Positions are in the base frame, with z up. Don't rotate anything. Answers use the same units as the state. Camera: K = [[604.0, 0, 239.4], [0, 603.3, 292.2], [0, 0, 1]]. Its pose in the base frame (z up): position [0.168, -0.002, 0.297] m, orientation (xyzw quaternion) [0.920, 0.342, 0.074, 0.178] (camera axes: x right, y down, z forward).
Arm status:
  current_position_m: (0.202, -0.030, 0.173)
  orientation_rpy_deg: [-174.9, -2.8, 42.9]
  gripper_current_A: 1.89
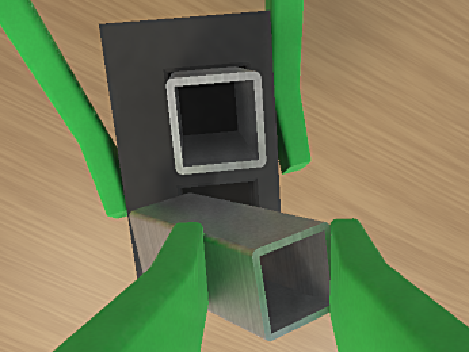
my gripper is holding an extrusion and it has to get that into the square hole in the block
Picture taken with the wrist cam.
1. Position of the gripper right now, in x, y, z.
(0.202, -0.030, 0.173)
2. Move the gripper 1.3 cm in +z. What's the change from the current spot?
(0.000, 0.000, 0.013)
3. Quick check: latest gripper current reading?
1.89 A
